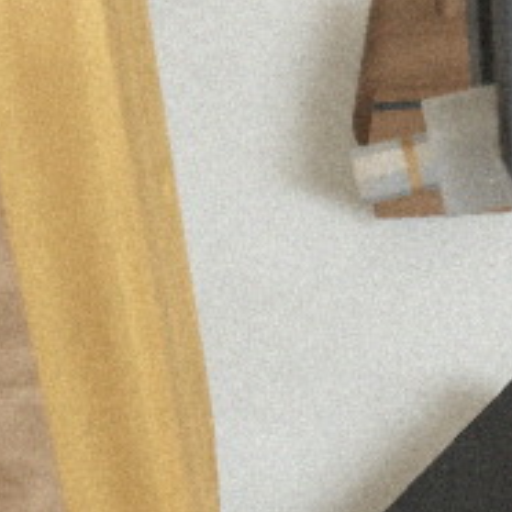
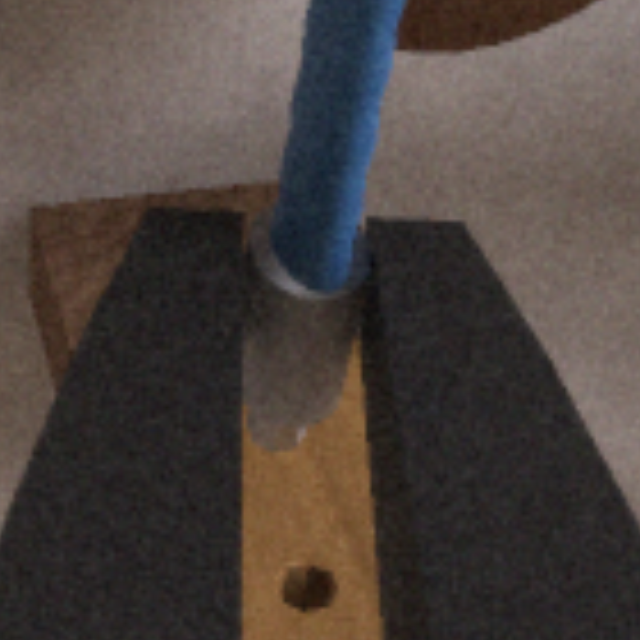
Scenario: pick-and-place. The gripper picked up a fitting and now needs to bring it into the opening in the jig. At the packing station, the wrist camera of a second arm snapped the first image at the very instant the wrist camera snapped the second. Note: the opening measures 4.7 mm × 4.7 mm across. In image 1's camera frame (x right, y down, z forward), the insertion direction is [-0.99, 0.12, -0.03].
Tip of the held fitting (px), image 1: [355, 177]
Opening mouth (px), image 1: [166, 186]
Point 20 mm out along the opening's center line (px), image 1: [416, 156]
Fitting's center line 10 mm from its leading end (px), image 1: [475, 150]
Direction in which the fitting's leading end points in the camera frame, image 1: [-0.98, 0.22, 0.03]
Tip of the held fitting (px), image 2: [275, 430]
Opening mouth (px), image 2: [306, 585]
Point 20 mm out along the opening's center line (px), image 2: [331, 404]
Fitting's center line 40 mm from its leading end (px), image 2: [350, 29]
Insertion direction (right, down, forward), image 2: [-0.08, 0.87, 0.49]
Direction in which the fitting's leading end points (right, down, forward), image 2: [-0.11, 0.80, 0.58]
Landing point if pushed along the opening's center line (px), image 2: [259, 564]
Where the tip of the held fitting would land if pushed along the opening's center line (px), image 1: [172, 199]
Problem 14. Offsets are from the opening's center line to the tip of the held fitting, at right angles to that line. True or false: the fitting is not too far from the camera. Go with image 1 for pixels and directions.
False
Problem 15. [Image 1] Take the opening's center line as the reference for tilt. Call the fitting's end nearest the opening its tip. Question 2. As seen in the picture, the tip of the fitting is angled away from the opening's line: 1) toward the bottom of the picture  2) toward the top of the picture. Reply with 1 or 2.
1
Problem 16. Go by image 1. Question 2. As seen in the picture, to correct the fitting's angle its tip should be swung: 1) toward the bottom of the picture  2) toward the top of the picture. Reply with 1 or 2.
2
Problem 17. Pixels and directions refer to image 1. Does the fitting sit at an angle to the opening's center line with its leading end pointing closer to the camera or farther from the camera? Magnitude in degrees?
Farther, 3 degrees
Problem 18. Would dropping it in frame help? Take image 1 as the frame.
No
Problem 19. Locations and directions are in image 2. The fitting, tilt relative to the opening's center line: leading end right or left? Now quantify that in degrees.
Left, 3 degrees
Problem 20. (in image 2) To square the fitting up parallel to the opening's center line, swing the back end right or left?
Left
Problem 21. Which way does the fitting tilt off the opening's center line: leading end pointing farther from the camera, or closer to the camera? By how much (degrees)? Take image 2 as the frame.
Farther, 6 degrees
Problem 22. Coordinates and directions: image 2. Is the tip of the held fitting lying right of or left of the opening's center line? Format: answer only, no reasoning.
Left
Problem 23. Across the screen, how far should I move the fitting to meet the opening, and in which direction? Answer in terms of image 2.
4.1 mm to the right
